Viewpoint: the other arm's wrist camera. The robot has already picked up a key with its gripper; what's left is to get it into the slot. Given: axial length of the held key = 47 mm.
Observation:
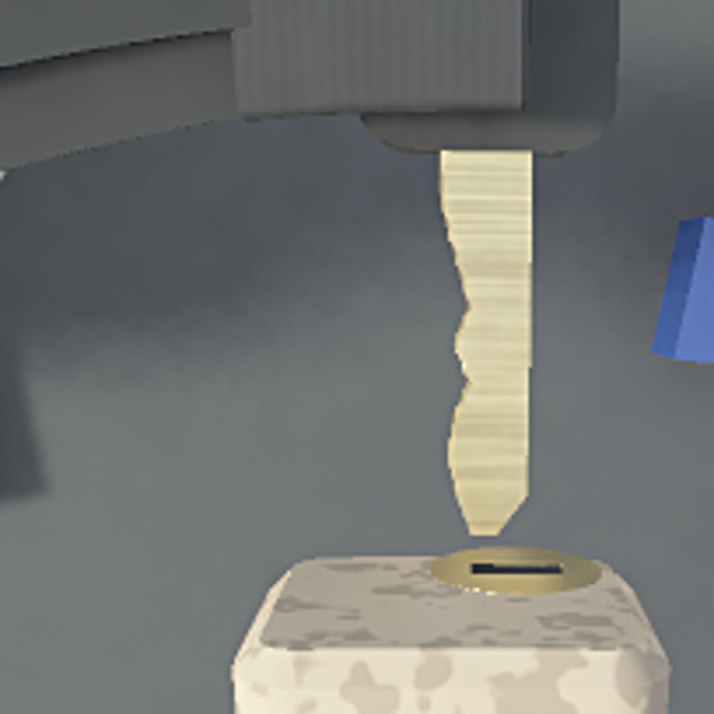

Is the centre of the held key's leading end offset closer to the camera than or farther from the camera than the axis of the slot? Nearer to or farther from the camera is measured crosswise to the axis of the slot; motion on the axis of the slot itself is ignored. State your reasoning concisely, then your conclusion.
Tip at [482, 531], slot at [516, 569]
Gap along the axis ≈ 1.1 mm
Pushed straight in, it lands at [482, 545]
Its miss has a component of 23.4 px farther from the camera
Scale that way ≈ 3.48 px/mm
Offset = 23.4 / 3.48 = 6.7 mm
Final answer: farther

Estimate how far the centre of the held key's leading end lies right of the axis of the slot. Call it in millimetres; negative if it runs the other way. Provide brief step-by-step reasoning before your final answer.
Tip at [482, 531], slot at [516, 569]
Gap along the axis ≈ 1.1 mm
Pushed straight in, it lands at [482, 545]
Its miss has a component of 34.2 px left
Scale that way ≈ 13.54 px/mm
Offset = 34.2 / 13.54 = 2.5 mm
Final answer: -2.5

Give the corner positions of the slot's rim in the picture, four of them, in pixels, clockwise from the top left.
[469, 564], [560, 565], [563, 575], [470, 574]

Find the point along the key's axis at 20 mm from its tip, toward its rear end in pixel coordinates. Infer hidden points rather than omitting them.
[484, 271]

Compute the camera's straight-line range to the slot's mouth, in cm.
8.2 cm

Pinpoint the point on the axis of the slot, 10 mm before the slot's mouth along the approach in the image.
[518, 432]

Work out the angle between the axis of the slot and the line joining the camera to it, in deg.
74

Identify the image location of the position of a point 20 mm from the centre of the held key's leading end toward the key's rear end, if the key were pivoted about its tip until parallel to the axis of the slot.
[484, 271]
